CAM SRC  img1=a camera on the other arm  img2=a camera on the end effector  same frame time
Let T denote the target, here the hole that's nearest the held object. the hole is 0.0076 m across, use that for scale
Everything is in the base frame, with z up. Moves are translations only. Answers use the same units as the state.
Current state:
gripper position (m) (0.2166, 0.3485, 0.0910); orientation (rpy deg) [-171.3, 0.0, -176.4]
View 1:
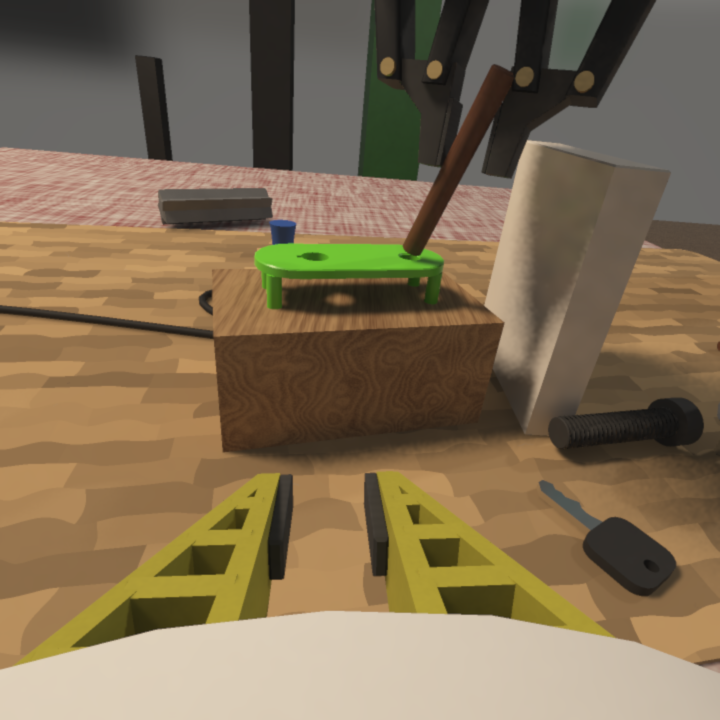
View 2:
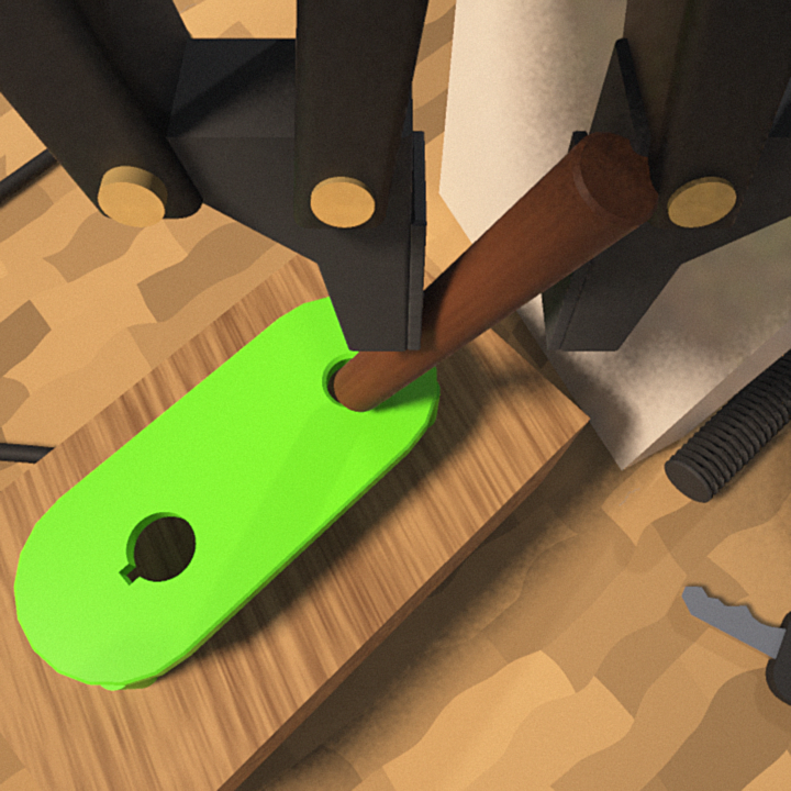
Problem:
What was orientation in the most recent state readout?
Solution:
[-171.3, 0.0, -176.4]
